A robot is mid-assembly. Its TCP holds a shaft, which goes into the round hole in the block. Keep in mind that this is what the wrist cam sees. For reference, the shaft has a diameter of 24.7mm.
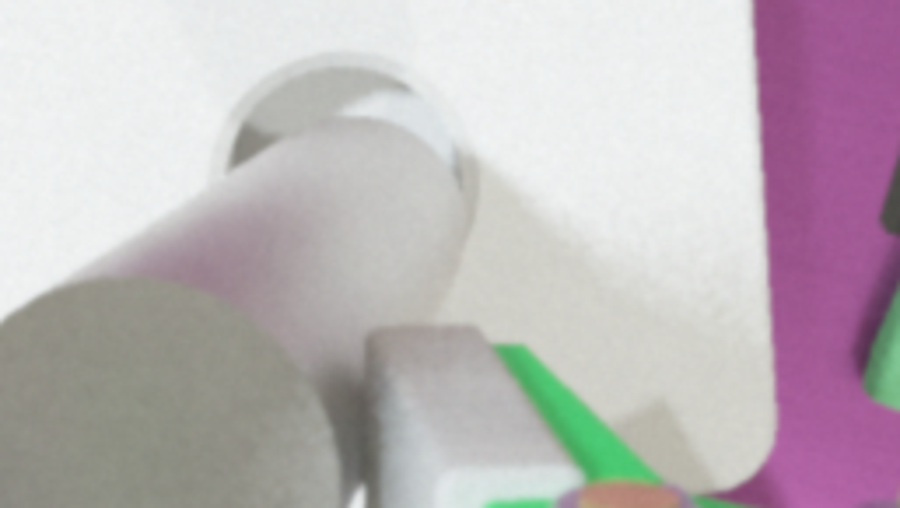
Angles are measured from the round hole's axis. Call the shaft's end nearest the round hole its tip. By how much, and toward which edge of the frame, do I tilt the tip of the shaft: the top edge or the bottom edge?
4° toward the top edge
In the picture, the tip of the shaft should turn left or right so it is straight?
left
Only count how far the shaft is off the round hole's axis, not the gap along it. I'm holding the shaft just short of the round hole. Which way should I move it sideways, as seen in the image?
Left.
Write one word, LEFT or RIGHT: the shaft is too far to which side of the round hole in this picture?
RIGHT
